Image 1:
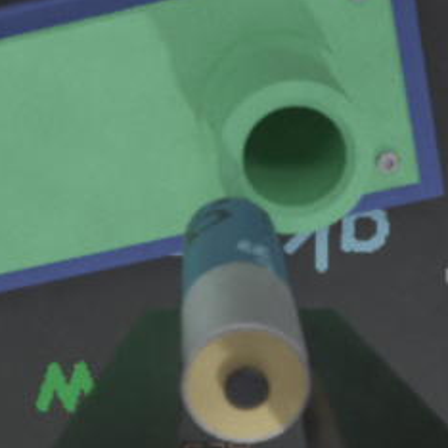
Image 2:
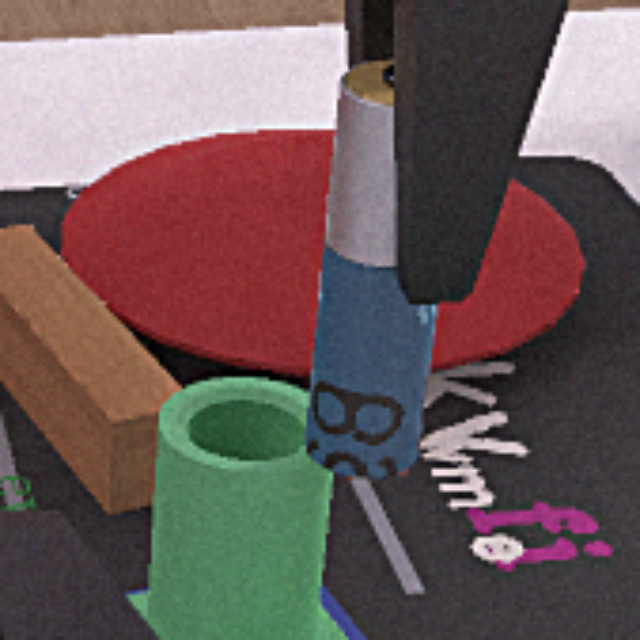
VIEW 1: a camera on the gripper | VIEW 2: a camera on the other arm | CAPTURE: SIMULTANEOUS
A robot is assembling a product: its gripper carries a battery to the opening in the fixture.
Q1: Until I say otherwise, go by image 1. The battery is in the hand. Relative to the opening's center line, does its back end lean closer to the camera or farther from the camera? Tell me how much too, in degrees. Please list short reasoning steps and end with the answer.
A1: If it were straight, the battery would be seen about 18° from end-on
It's seen about 18° from end-on
Its back end leans 18 - 18 = 0°
=> 0°

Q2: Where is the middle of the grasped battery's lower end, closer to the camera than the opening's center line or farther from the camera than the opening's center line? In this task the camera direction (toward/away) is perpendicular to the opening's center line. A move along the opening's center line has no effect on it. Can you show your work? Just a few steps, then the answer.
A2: Image 1: tip at (230, 241), opening at (295, 159)
Image 2: tip at (360, 449), opening at (247, 423)
Let g be the gap along the axis, d the offset away from image 1's camera, and s the offset to the right in image 1
s ≈ -12.0 mm
In image 1 it looks 8.2 mm out along the axis: 0.26 g + 0.96 d + 0.14 s = 8.2
In image 2 it looks -2.3 mm out along the axis: 0.85 g + 0.24 d + 0.47 s = -2.3
Solving: g = 1.1 mm, d = 10.0 mm
=> farther

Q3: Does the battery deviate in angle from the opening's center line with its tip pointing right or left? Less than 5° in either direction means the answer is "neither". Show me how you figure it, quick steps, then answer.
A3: Tip at (230, 241)
50 mm back along its center line: (246, 386)
If it were straight, that would be at (246, 386)
The difference has a component of 0.0 px right
At about 9.24 px/mm, that's 0.0 / 9.24 = 0.0 mm
Its back end leans asin(0.0 / 50) = 0° that way
=> neither
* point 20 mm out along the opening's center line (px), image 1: (308, 196)
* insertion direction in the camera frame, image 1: [0.00, -0.35, 0.94]
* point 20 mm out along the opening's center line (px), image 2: (258, 287)
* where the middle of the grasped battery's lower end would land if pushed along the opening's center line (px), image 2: (360, 456)
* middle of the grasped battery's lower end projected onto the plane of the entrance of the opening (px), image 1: (230, 239)

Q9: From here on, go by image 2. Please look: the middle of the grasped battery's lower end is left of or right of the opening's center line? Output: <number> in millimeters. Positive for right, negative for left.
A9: 14.7
